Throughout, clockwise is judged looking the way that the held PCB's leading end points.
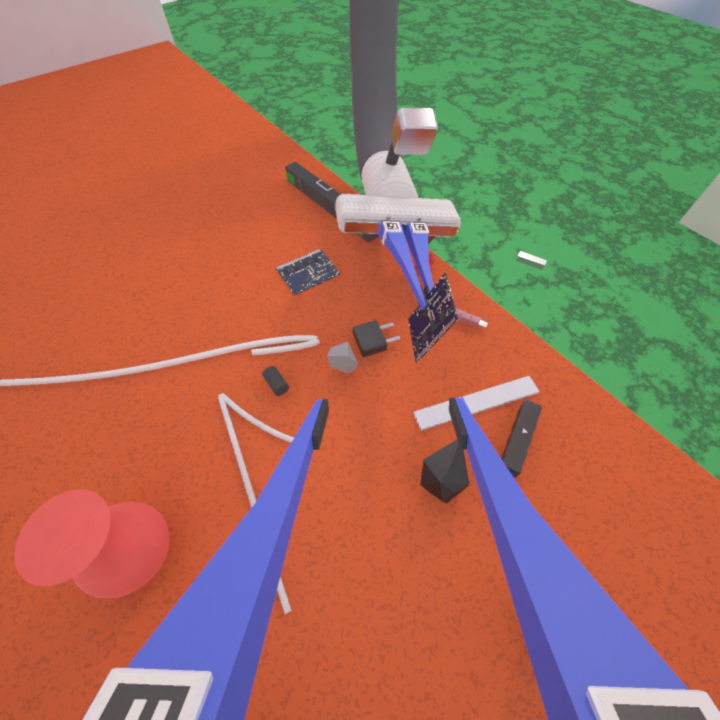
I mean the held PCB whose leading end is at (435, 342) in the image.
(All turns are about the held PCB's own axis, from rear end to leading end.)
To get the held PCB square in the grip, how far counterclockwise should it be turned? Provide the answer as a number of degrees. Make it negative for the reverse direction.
-15.0
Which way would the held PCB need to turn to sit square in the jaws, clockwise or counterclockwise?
clockwise
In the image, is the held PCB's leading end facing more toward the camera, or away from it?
toward
